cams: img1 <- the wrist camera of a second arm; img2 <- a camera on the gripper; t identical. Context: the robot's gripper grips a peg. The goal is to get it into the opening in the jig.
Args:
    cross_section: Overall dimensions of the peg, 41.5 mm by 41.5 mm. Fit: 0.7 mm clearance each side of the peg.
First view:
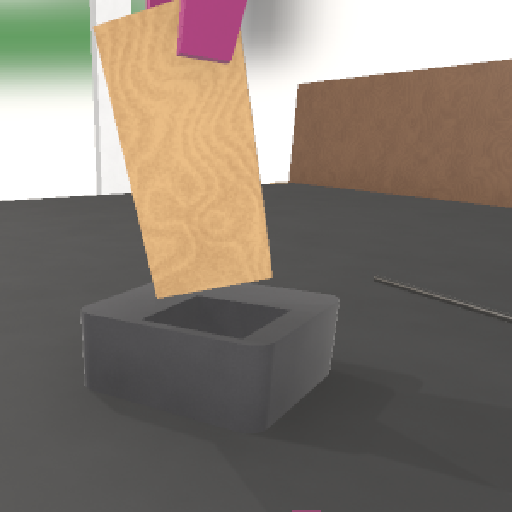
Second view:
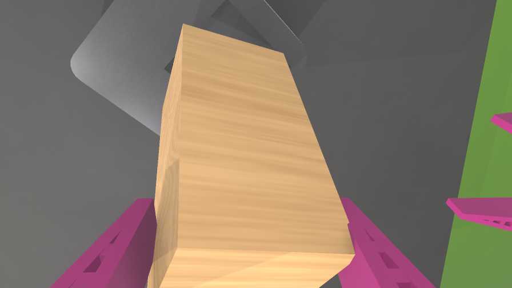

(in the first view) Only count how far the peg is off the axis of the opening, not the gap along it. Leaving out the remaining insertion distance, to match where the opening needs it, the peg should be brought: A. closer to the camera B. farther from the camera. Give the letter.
A
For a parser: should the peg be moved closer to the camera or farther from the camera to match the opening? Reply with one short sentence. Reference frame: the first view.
It should be moved closer to the camera.
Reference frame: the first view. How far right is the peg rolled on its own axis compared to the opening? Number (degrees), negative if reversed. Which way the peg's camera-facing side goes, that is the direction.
26
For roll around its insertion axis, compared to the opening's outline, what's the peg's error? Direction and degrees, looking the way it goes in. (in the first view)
Counterclockwise 26°
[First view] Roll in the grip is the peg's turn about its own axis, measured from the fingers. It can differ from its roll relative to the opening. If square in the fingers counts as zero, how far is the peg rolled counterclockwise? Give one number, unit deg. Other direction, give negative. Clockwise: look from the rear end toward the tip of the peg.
-20
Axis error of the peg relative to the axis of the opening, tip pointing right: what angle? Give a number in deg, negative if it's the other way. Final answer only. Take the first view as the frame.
12
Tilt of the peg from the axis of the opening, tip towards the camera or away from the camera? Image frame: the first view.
Away
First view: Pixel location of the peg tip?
(215,268)
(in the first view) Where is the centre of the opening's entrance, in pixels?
(217,314)
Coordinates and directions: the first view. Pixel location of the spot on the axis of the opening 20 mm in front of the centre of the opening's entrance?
(219,263)
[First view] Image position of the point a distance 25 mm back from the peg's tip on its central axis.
(203,203)
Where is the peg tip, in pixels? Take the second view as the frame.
(220,81)
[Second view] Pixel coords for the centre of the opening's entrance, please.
(228,67)
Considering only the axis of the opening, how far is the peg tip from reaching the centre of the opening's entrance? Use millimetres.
17.2 mm
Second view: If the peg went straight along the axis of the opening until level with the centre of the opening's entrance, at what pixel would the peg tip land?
(220,68)
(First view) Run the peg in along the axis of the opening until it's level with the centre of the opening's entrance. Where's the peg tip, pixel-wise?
(213,312)
